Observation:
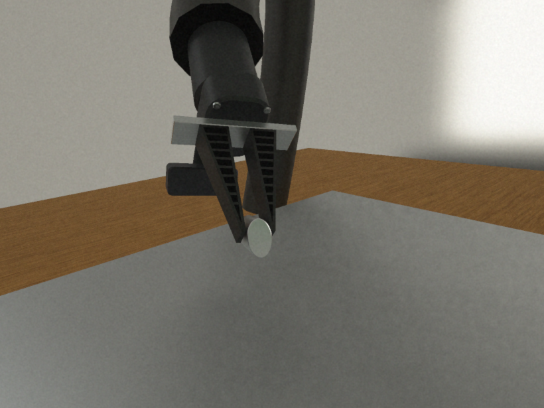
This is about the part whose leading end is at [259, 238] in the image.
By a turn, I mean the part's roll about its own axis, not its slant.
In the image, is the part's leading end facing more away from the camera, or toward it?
Toward
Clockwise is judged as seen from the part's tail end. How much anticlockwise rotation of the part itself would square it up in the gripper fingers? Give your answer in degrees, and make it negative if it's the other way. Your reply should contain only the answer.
8
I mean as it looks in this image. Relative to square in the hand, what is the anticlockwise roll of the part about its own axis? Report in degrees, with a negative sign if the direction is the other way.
8
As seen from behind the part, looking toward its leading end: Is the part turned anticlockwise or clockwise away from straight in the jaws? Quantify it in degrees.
8° clockwise
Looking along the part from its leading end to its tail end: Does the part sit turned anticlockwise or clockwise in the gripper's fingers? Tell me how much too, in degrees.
8° anticlockwise
